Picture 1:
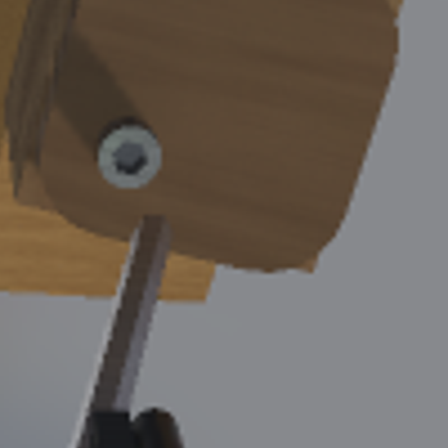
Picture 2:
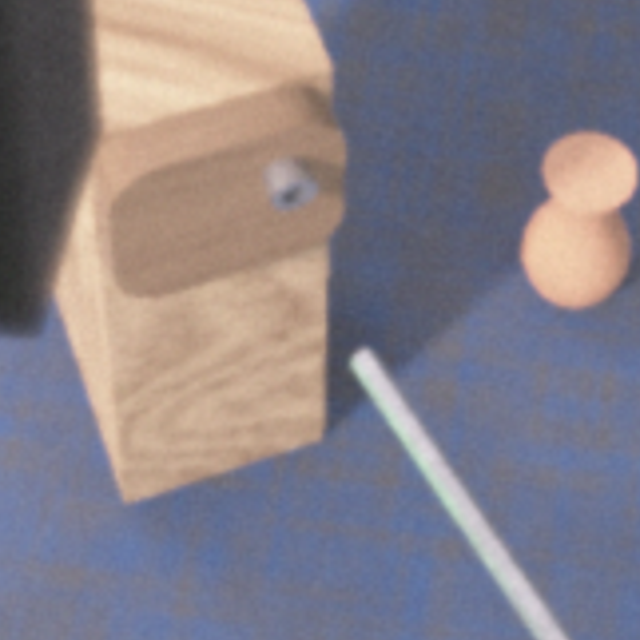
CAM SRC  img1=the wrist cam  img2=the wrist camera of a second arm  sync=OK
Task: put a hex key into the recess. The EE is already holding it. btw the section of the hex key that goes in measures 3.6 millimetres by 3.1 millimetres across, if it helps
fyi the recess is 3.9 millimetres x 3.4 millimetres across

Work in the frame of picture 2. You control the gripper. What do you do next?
Tilt the hex key's tail end 10° to the left and 3° away from the viewer, pivoting on its tip. Turn it 13° clockwise, as seen from its tail end. Then push it straight in.
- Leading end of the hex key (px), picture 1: (154, 230)
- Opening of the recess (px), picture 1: (130, 158)
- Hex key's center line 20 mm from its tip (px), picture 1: (133, 306)
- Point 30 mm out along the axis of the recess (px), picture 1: (158, 239)
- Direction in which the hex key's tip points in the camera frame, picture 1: [0.18, -0.46, 0.87]
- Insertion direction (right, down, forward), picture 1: [0.00, -0.42, 0.91]
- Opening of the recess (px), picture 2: (295, 195)
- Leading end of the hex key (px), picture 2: (361, 356)
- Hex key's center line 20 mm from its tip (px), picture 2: (439, 470)
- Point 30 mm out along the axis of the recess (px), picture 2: (370, 377)
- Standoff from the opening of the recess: 26.7 mm
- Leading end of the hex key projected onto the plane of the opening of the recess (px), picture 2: (295, 195)
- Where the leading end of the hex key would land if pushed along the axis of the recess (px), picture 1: (129, 159)
